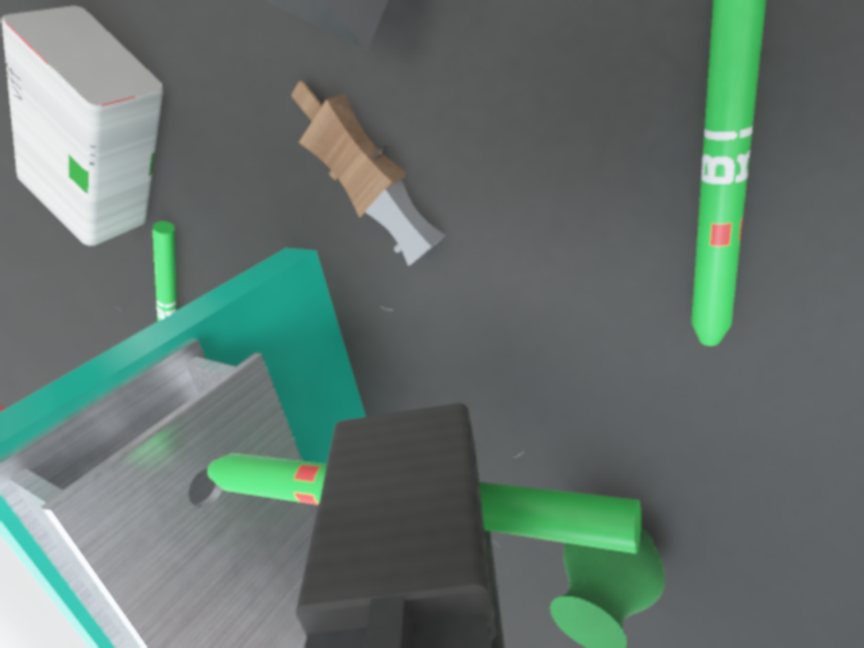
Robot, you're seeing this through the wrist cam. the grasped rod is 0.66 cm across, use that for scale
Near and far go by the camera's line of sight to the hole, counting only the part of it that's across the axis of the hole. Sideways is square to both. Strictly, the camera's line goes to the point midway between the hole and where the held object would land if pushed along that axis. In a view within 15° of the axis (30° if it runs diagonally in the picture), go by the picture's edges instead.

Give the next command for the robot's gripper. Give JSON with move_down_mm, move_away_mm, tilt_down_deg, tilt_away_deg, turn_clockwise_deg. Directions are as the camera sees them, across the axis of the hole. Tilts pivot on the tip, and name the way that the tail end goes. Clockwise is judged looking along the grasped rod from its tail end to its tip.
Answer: {"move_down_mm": 3.5, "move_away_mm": 6.5, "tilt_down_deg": 11, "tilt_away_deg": -3, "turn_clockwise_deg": 0}
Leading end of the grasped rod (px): (214, 469)
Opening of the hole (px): (206, 487)
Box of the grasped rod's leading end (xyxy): [207, 460, 221, 478]
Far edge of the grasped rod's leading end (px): (220, 472)
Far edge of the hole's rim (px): (220, 493)
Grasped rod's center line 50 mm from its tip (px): (469, 503)
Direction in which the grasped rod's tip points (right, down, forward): [-0.90, 0.00, 0.44]
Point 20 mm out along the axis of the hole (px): (276, 519)
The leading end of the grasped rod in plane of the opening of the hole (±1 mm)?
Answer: No
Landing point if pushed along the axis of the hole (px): (191, 459)
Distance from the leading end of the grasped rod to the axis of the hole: 7 mm
